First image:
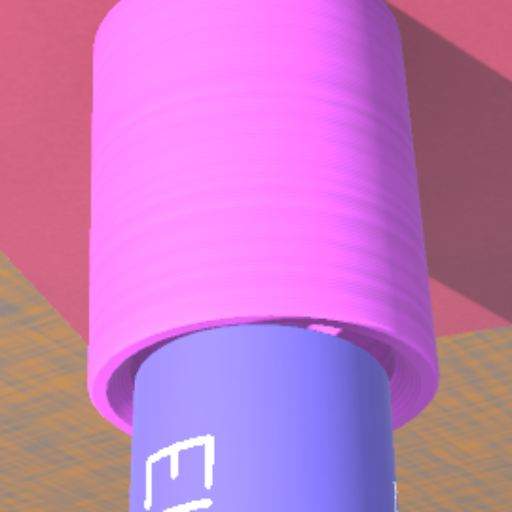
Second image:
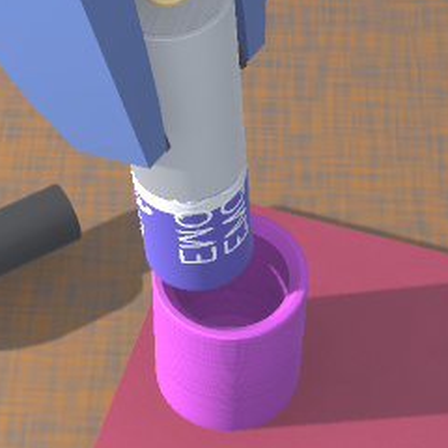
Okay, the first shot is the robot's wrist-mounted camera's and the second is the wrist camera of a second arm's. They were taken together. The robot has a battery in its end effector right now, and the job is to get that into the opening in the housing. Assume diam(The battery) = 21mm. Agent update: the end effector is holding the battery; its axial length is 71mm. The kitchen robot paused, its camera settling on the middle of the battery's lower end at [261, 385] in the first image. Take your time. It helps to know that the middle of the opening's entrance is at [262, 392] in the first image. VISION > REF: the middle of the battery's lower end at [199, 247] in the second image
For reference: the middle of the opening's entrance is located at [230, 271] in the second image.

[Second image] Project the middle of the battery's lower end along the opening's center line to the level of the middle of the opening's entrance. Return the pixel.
[199, 254]

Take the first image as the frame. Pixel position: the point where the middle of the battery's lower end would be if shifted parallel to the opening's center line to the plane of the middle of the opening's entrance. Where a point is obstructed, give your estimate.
[260, 356]

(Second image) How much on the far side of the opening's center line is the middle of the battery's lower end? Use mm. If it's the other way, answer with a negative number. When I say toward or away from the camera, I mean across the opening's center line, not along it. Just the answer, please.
4

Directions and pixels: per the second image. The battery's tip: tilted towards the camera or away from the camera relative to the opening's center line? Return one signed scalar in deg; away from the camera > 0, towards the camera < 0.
-0.5

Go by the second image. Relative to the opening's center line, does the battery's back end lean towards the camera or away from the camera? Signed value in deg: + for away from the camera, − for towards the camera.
0.5

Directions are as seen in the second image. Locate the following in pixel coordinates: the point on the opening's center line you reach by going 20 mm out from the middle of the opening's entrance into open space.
[232, 210]

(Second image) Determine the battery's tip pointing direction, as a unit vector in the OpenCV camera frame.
[0.09, 0.63, 0.77]

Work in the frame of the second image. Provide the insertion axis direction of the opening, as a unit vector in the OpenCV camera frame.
[0.01, 0.62, 0.78]

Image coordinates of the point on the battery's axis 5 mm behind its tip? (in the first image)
[262, 440]

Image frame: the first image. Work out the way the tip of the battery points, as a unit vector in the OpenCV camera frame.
[0.04, -0.76, 0.65]

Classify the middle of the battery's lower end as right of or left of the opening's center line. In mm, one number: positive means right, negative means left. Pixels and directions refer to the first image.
0

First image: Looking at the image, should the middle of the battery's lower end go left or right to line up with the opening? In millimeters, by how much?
0 mm

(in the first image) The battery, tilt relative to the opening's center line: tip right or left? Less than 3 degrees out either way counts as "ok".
ok

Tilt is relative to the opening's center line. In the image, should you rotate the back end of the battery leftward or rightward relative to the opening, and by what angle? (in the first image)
Rightward, 1.8°
